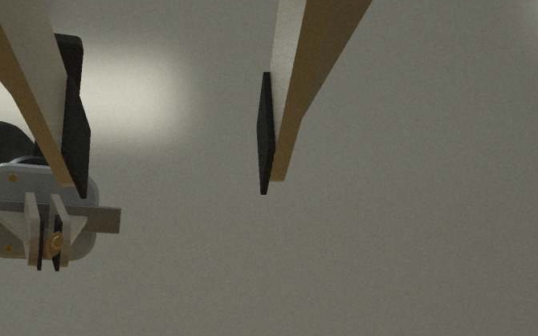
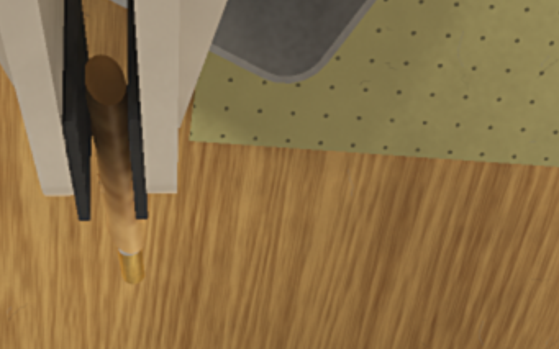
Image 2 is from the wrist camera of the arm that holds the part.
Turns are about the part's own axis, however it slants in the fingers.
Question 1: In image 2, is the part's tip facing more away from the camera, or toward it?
Away
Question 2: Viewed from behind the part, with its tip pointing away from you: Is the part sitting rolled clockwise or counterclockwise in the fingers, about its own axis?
Counterclockwise
